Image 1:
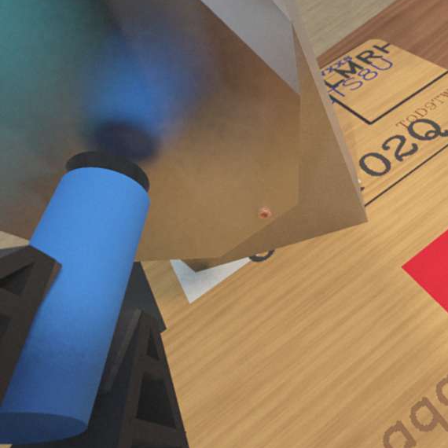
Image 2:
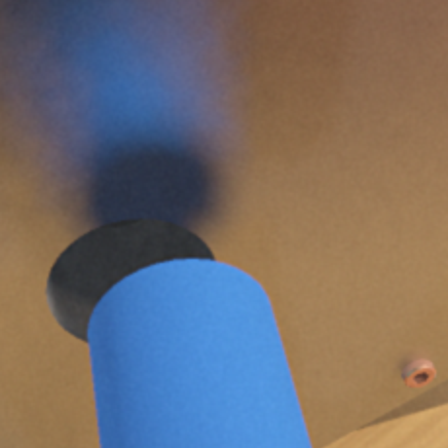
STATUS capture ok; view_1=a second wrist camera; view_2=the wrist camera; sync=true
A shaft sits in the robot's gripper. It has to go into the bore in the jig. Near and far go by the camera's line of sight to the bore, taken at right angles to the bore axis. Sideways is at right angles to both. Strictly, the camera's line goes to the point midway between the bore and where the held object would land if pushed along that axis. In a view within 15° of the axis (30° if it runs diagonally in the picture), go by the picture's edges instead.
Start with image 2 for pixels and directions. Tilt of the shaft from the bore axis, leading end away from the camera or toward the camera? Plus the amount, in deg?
0 deg
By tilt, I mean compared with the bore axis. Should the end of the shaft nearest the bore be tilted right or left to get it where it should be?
left
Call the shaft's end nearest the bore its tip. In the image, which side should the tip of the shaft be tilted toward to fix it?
Left
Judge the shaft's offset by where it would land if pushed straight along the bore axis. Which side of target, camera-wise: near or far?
Near.
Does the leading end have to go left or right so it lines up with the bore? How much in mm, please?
3.8 mm left
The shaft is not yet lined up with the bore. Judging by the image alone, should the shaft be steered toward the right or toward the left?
Toward the left
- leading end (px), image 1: (106, 196)
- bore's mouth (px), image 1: (109, 179)
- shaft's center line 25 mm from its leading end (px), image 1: (73, 283)
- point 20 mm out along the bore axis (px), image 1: (88, 237)
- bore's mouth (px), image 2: (133, 288)
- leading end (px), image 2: (181, 330)
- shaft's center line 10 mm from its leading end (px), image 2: (196, 407)
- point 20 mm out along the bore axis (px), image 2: (163, 432)
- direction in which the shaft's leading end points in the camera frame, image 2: [-0.17, -0.77, 0.61]
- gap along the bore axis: 10.2 mm
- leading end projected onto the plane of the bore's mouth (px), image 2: (164, 261)
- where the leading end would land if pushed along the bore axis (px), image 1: (116, 168)
